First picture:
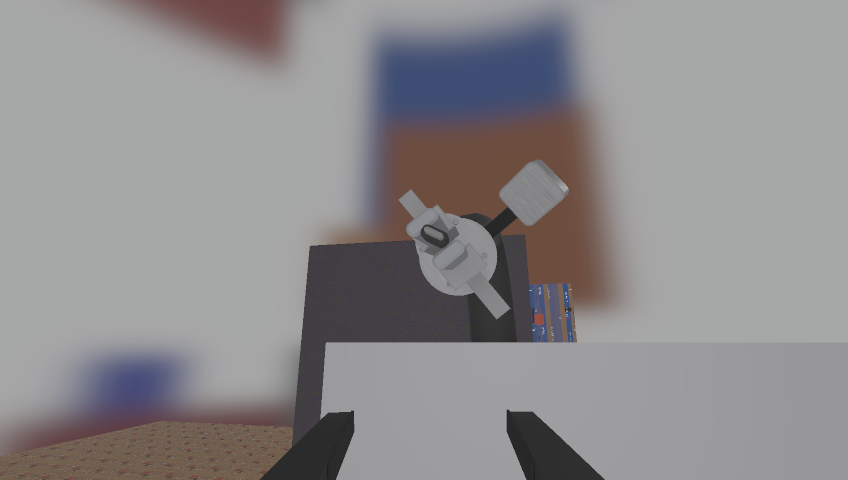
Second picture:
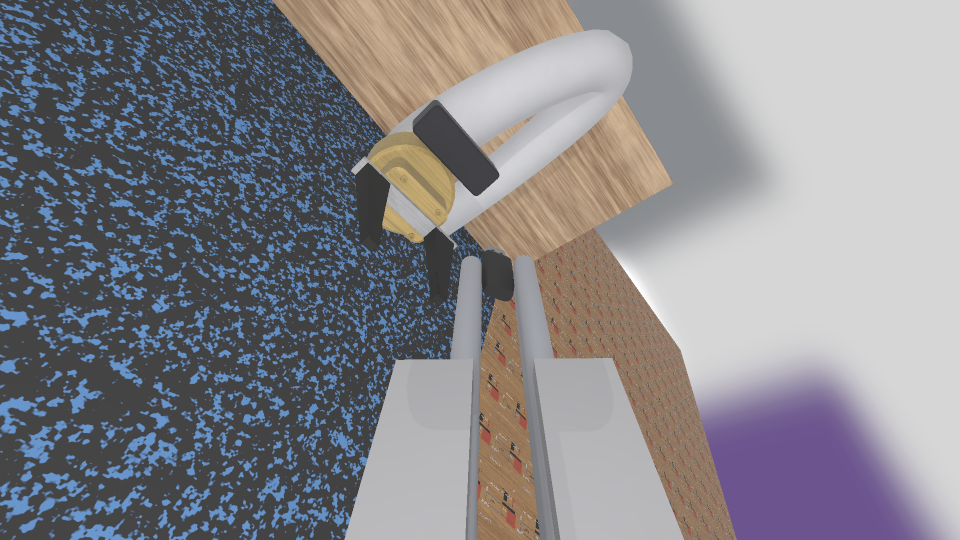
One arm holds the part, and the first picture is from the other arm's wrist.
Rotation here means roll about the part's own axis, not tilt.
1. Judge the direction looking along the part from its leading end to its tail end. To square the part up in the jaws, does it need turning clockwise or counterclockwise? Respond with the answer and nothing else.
clockwise
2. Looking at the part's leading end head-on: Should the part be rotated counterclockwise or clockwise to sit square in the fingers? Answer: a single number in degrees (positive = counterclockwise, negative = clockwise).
-25
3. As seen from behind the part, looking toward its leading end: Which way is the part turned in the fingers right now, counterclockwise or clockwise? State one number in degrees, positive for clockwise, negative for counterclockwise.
25
